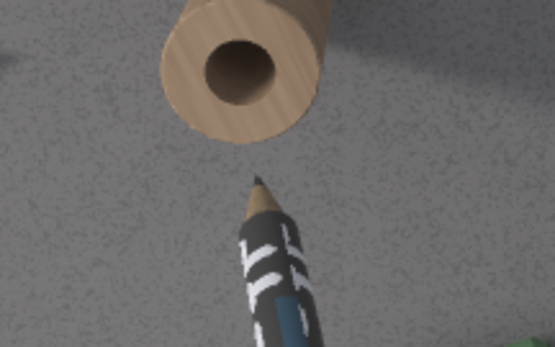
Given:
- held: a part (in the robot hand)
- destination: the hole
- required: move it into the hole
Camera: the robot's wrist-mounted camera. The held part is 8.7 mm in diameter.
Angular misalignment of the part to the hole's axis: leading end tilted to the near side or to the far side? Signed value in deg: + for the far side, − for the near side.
-9

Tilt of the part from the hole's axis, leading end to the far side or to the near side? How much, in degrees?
9° to the near side

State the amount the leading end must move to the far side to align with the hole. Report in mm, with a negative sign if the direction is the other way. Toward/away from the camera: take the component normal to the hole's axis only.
-13

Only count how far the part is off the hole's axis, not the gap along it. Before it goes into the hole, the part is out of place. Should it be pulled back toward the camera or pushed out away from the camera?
Pulled back

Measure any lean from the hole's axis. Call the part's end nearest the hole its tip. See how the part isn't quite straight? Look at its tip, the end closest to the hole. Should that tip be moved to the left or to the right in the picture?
Right
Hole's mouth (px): [240, 72]
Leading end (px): [257, 177]
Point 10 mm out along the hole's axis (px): [232, 95]
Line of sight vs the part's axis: 38°
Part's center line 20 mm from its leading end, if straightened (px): [243, 238]
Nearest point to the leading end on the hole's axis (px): [233, 93]
